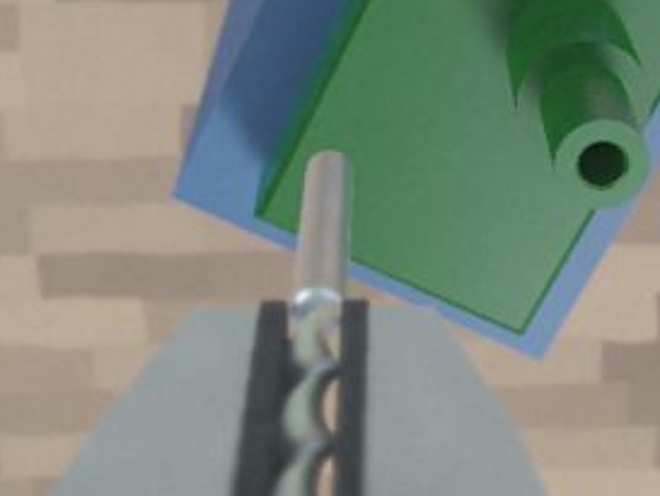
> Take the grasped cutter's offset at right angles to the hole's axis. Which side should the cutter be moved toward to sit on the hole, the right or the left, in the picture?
right

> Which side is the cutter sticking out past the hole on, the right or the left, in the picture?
left

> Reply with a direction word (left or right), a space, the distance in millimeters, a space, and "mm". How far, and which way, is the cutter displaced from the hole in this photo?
left 20.3 mm

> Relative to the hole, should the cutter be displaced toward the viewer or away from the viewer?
Away from the viewer

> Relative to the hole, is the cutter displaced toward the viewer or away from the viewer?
Toward the viewer

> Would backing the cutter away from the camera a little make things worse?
No
